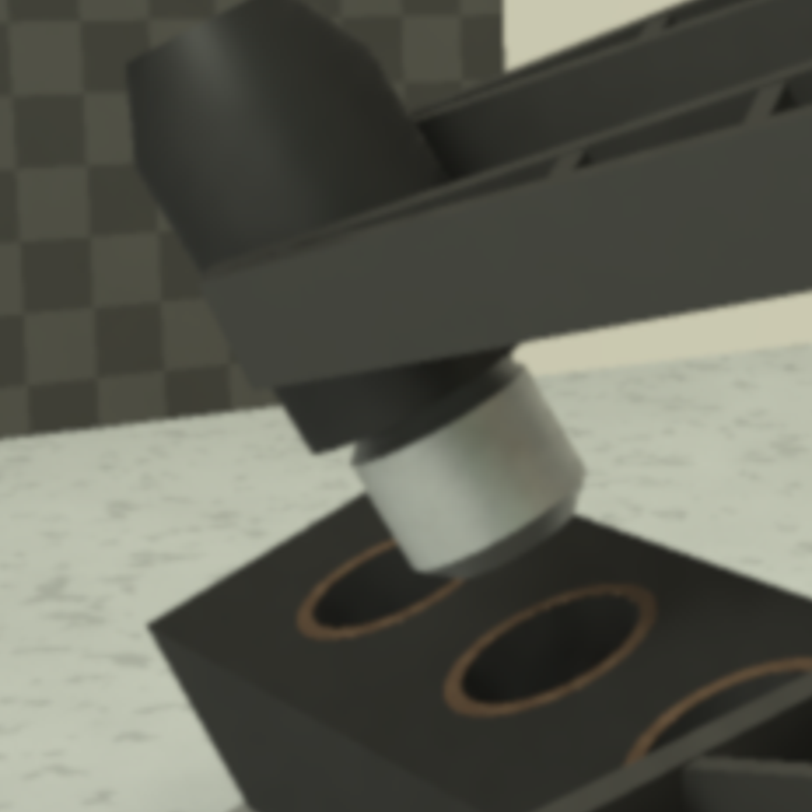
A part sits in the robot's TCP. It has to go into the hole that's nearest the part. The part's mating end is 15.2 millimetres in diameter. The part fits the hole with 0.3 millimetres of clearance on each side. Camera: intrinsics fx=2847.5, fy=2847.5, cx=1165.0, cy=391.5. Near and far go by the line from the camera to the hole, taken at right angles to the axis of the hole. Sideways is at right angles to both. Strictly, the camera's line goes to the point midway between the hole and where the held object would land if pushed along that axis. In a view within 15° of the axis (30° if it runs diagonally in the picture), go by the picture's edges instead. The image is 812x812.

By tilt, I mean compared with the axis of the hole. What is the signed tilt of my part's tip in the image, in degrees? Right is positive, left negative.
5°

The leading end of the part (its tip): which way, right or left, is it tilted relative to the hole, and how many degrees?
Right, 5°

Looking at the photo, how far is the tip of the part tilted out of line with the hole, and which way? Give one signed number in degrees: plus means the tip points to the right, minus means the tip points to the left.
5°

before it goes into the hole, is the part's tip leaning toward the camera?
yes

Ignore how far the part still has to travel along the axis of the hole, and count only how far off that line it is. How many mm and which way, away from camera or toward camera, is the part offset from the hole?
6.5 mm toward the camera.

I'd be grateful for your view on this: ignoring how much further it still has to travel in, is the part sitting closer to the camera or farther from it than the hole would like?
closer

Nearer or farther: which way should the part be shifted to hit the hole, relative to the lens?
Farther

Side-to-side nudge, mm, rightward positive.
-1.2 mm

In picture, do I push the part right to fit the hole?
No
